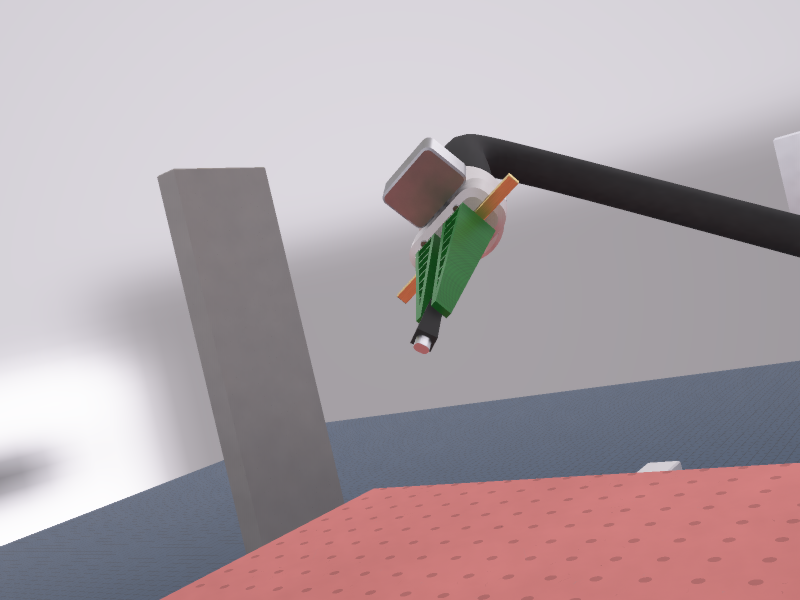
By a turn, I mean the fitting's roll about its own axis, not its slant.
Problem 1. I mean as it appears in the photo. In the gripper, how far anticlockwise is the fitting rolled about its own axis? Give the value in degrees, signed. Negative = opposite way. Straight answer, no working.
16
